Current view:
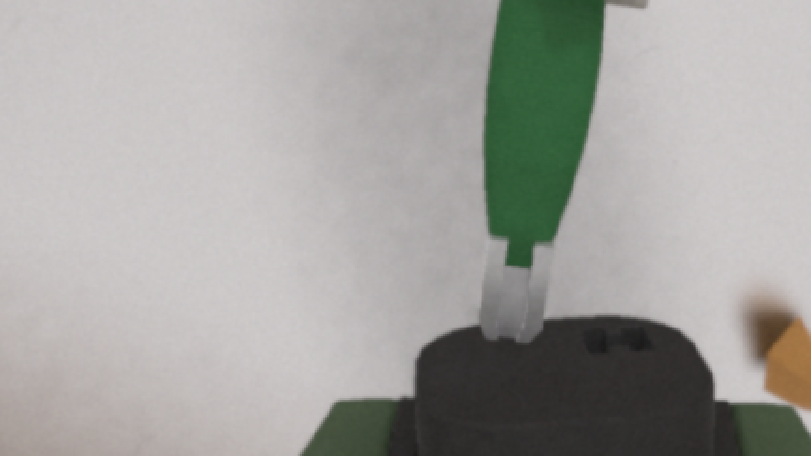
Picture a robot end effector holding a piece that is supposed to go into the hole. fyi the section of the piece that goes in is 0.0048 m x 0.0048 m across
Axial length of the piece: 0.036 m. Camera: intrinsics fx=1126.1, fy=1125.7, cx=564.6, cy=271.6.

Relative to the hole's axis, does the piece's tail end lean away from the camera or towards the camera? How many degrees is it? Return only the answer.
Away, 1°
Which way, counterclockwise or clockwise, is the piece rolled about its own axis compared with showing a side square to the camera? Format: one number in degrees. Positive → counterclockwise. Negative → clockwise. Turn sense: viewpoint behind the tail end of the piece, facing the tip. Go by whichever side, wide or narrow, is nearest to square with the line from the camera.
3
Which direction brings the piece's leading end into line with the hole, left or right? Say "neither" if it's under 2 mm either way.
Right
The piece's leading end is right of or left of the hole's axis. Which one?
Left
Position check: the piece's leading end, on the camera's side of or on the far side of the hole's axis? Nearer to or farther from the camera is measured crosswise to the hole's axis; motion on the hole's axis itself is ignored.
Camera's side
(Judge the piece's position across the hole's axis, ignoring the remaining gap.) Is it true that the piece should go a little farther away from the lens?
Yes
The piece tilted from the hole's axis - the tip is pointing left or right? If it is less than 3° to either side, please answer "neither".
Left
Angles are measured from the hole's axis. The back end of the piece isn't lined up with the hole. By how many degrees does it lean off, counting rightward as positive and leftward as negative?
+10°
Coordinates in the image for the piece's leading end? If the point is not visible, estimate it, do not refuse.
[507, 333]
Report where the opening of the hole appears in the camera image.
[616, 339]
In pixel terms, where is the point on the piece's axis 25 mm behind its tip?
[552, 6]
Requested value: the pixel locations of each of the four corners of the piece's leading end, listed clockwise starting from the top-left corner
[487, 324], [527, 328], [528, 343], [486, 338]
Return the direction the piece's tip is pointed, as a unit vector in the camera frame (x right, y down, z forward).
[-0.14, 0.95, 0.29]
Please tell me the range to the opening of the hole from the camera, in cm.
9.5 cm
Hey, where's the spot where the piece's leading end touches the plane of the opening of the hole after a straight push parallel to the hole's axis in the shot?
[509, 372]
